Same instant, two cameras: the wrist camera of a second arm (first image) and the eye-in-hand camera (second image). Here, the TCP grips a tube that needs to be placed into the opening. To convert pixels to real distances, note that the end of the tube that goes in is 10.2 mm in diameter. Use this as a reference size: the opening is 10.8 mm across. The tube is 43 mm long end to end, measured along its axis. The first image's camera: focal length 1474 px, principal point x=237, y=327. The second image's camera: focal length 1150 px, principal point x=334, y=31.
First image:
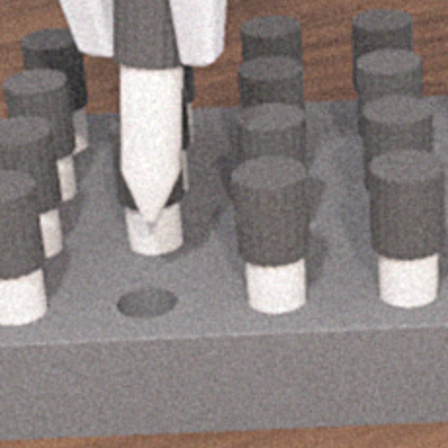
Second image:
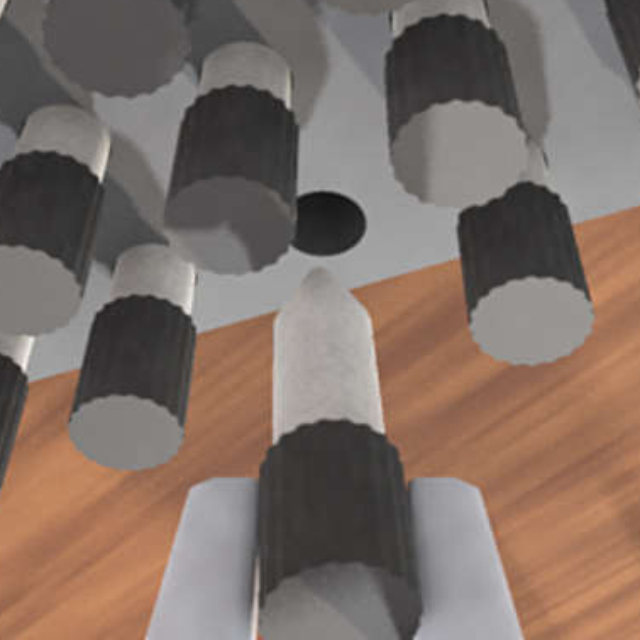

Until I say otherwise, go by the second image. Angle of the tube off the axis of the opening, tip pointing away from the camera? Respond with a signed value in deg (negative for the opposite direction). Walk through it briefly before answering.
If it were straight, the tube would be seen about 44° from end-on
It's seen about 37° from end-on
Its back end leans 44 - 37 = 7° towards the camera, so its tip points away from the camera
So: 7

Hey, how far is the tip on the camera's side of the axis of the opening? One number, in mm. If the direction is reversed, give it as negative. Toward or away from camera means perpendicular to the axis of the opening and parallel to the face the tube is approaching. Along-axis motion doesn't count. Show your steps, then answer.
The second image: tip at x=318, y=276, opening at x=322, y=224
The first image: tip at x=150, y=218, opening at x=147, y=302
Let g be the gap along the axis, d the offset away from the second image's camera, and s the offset to the right in the second image
s ≈ -0.4 mm
In the second image it looks 5.7 mm out along the axis: 0.67 g + 0.74 d = 5.7
In the first image it looks 14.7 mm out along the axis: 0.86 g - 0.44 d - 0.26 s = 14.7
Solving: g = 14.3 mm, d = -5.2 mm
So: 5.2
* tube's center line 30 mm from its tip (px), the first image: x=151, y=51
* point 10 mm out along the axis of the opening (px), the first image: x=141, y=253
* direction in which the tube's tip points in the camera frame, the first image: [-0.03, 0.90, 0.44]
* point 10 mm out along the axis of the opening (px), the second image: x=322, y=282
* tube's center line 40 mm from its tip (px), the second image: x=338, y=584
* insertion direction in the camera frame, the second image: [0.00, -0.54, 0.84]
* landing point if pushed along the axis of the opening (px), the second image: x=320, y=192
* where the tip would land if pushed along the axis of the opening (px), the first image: x=158, y=288
